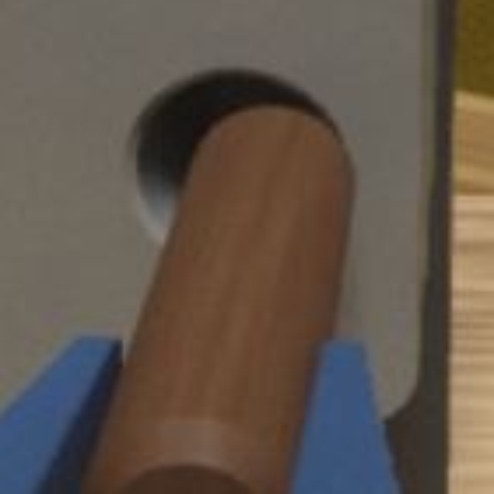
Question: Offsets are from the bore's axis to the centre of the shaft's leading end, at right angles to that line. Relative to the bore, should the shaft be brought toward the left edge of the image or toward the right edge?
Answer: It should be brought toward the left edge.

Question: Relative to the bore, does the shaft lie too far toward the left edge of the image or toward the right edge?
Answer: It lies too far toward the right edge.

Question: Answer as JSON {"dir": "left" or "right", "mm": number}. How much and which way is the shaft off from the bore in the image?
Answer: {"dir": "right", "mm": 3.2}

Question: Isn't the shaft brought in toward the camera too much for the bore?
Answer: Yes

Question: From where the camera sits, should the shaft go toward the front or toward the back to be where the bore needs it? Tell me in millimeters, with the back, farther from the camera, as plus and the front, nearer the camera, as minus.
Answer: +1.7 mm
